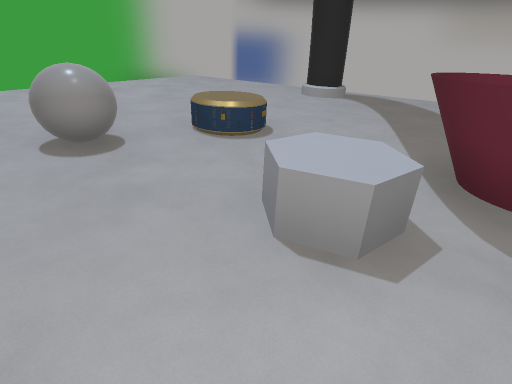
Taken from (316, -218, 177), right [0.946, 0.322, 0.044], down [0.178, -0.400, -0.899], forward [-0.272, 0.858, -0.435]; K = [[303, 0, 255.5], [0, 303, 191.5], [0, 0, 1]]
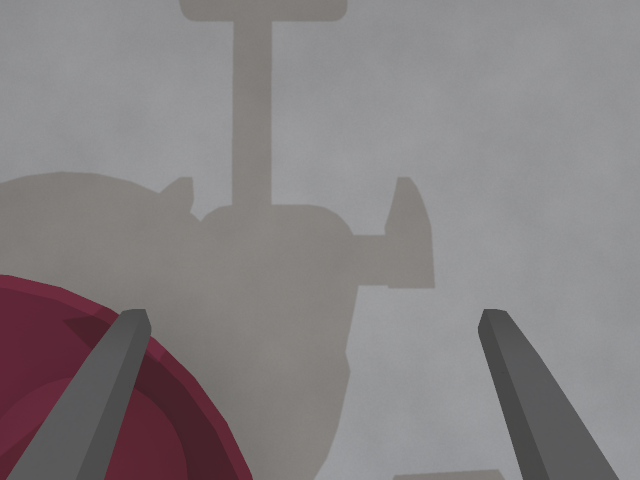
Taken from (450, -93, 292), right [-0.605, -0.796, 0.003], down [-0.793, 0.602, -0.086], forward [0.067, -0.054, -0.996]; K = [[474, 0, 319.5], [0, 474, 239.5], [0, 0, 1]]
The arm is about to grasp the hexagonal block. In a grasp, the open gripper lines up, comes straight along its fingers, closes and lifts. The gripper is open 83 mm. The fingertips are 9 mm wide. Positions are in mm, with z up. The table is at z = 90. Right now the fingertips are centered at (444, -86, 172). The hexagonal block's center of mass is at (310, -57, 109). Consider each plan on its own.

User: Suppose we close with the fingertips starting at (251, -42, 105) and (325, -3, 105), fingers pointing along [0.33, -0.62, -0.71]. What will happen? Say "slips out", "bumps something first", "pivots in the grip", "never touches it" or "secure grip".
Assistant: slips out

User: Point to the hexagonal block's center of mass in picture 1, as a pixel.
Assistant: (332, 185)

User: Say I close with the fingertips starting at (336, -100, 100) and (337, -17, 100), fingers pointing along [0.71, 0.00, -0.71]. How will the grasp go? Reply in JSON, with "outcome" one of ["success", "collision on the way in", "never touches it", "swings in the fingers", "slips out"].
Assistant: {"outcome": "success"}

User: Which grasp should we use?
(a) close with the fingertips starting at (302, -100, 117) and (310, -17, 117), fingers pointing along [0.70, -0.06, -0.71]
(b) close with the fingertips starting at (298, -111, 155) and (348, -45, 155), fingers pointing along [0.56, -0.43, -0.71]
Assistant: (a)

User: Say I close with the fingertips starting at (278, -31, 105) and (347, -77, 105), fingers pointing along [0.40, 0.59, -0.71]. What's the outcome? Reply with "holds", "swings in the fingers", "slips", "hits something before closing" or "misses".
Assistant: holds

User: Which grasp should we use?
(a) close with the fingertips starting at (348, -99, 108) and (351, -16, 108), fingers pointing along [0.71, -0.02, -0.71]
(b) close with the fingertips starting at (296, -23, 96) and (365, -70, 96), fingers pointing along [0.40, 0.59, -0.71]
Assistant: (a)

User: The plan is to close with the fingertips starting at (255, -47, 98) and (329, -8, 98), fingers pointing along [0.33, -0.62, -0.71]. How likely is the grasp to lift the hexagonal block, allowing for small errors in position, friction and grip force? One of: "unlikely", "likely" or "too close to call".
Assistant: unlikely

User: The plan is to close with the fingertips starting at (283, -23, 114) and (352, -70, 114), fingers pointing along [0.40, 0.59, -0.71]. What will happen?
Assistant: It's held firmly, and lifts cleanly.

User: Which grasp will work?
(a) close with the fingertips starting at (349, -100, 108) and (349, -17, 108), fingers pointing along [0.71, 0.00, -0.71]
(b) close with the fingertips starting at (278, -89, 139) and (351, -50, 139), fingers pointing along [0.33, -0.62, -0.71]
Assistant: (a)
